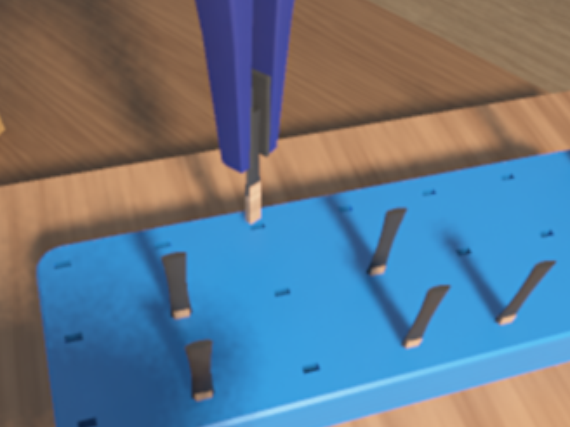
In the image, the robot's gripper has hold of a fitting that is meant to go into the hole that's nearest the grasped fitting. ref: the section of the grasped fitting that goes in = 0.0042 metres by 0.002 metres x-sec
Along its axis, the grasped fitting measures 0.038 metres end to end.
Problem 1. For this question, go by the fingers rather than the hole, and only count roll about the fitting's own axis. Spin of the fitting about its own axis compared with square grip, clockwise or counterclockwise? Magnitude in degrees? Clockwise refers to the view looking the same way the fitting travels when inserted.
Unclear from this view: somewhere between 28° clockwise and 12° counterclockwise. I'd look again from closer, or from another side.
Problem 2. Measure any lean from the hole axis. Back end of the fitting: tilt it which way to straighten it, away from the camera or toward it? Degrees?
Toward the camera, 7°
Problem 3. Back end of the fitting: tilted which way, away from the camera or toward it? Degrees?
Away from the camera, 7°
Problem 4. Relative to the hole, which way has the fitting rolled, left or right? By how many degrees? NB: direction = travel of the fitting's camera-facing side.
Unclear from this view: somewhere between 18° right and 57° right. A closer look or another angle would help.
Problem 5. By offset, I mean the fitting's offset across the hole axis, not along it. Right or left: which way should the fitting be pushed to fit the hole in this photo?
It should be pushed to the right.
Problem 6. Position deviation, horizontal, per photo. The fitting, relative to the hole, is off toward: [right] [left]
Left
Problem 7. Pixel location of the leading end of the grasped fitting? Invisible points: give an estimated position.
(253, 219)
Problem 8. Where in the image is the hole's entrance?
(256, 226)
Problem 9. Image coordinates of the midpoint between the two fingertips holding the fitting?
(249, 157)
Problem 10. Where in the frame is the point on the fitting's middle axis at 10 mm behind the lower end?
(253, 194)
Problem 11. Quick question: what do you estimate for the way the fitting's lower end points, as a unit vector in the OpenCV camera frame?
[-0.01, 0.63, 0.77]
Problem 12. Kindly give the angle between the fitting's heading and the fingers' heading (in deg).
0°
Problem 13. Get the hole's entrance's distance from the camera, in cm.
18.9 cm
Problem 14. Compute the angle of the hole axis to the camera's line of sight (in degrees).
41°
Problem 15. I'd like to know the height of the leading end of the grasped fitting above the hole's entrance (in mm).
1.3 mm
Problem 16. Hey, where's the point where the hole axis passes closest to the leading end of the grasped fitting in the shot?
(257, 223)
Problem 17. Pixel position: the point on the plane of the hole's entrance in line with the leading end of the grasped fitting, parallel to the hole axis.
(253, 222)
